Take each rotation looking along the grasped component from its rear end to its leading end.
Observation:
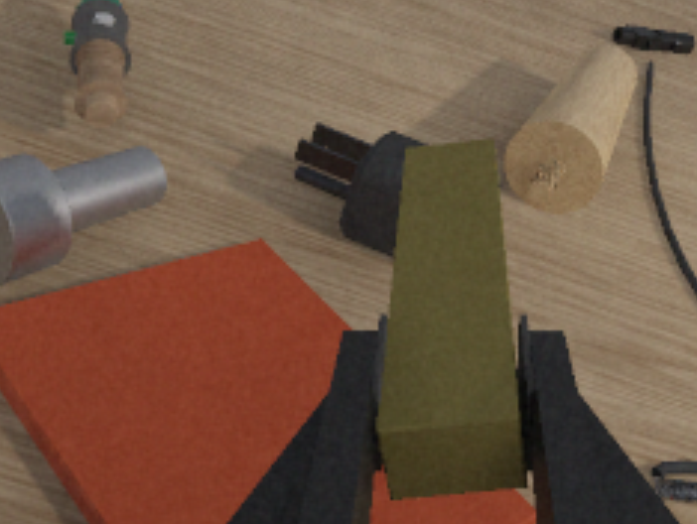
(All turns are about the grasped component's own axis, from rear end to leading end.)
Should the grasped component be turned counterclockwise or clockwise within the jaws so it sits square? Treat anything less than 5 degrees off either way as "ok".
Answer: clockwise
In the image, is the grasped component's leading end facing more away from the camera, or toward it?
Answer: away
